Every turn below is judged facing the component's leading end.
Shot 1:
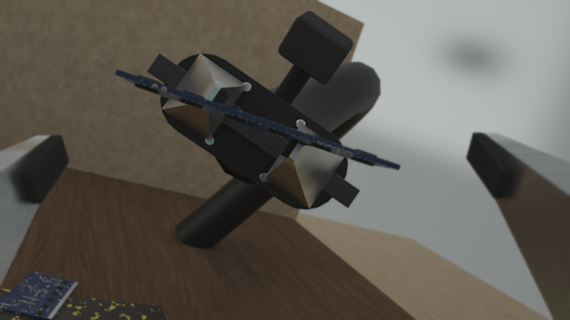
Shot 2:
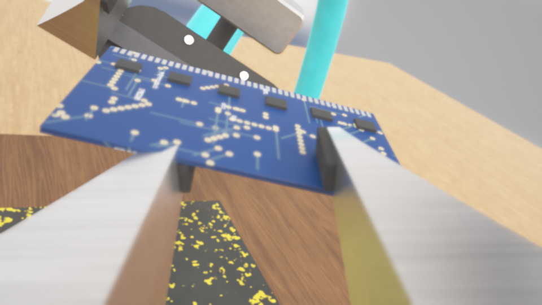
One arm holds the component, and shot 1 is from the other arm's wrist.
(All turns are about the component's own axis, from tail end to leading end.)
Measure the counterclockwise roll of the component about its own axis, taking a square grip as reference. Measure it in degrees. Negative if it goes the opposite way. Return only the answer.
16
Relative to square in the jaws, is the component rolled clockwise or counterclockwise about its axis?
Counterclockwise
